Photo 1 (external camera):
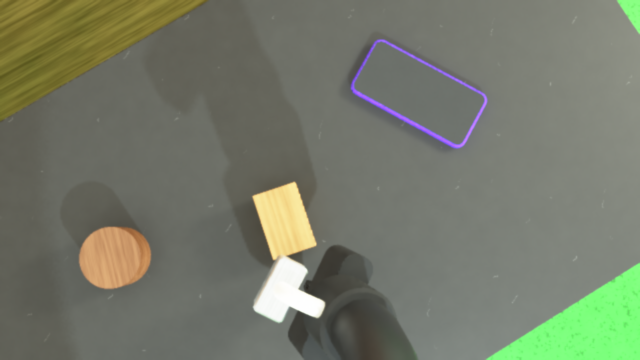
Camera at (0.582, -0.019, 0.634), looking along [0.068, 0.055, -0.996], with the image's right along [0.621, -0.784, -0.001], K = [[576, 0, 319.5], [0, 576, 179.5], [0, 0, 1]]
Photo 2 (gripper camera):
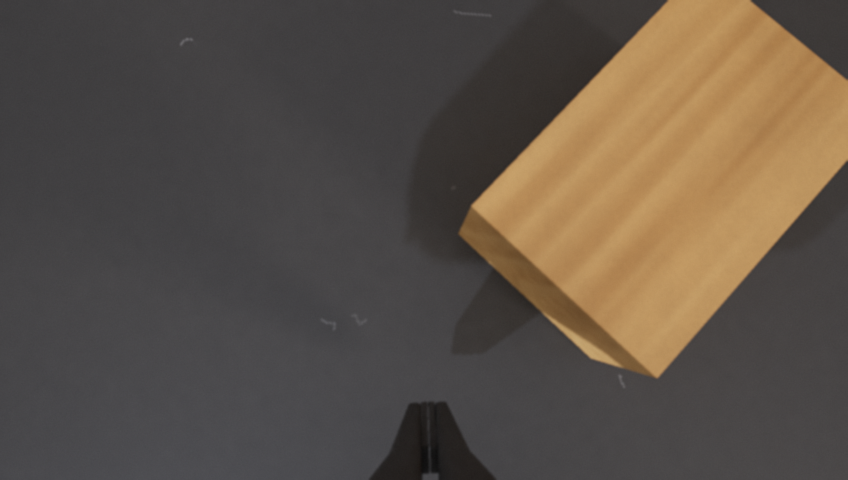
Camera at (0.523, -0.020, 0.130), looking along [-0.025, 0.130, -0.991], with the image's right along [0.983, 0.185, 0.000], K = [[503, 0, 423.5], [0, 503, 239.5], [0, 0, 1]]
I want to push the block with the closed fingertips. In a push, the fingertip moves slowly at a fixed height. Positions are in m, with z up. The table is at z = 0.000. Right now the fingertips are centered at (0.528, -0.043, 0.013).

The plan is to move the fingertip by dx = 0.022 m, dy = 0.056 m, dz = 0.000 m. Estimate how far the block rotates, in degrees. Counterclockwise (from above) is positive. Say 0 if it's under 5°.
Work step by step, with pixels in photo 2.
The push goes from (428, 412) to (563, 193).
In photo 2, it goes mostly up.
The center of mass is at (641, 182). Projected to the push's height, it's at (631, 188).
The push's line passes left of the center of mass.
Pushing up, left of the center of mass, turns it clockwise.
Answer: -10

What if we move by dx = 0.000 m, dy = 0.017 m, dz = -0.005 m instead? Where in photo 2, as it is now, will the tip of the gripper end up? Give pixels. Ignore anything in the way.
(440, 336)
